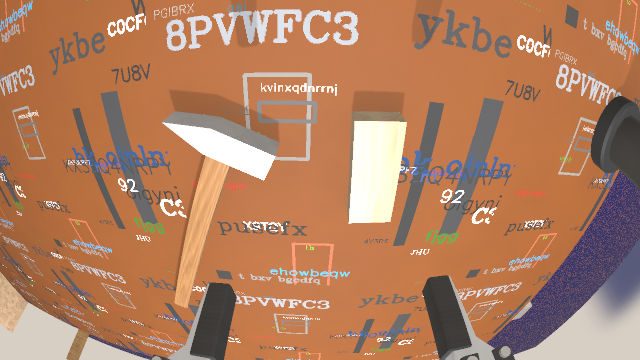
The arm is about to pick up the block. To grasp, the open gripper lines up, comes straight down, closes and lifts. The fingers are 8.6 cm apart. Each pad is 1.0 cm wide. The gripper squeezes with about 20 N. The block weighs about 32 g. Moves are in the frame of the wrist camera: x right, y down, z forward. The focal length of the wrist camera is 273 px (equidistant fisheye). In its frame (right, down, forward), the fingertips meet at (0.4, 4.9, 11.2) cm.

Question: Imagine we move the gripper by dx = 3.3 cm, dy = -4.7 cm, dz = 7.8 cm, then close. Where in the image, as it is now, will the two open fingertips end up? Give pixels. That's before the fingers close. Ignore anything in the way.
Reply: (311, 185) and (429, 180)

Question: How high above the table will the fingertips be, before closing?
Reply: 2.1 cm

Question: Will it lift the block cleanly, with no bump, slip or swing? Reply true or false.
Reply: false
